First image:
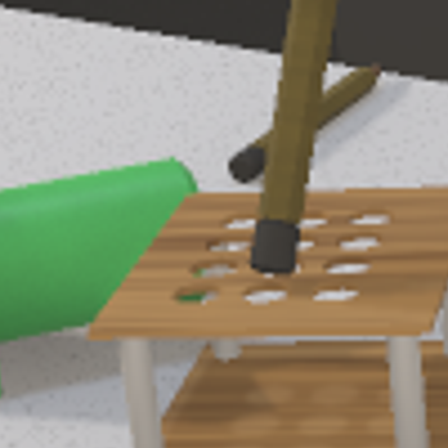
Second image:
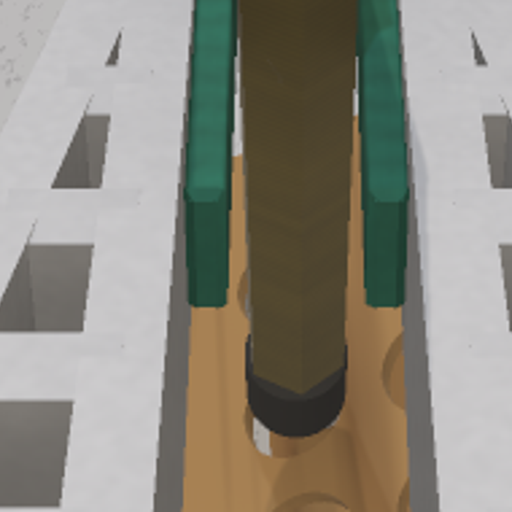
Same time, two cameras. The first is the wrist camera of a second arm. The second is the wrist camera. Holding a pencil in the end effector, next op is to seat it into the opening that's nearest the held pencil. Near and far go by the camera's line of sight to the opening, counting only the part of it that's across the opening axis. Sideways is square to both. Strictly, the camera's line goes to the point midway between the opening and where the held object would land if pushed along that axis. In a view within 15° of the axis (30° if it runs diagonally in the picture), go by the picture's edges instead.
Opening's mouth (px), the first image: (265, 292)
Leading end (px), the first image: (270, 273)
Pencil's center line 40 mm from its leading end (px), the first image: (310, 27)
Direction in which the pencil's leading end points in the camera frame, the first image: [-0.16, 0.99, -0.01]
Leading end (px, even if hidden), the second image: (296, 395)
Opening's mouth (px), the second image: (293, 407)
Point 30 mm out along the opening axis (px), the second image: (109, 187)
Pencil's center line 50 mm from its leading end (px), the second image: (296, 34)
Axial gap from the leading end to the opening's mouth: 3 mm
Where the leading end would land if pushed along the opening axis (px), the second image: (310, 412)
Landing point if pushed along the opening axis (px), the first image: (272, 288)

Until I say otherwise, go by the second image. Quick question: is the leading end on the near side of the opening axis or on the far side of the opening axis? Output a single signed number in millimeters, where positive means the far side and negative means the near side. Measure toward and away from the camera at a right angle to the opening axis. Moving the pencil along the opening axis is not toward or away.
-1

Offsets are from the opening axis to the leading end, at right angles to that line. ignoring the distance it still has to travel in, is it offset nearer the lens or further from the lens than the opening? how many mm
nearer the lens, 1 mm

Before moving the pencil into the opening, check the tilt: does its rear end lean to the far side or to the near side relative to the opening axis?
Near side

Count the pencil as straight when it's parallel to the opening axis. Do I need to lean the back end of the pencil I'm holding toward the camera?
No.
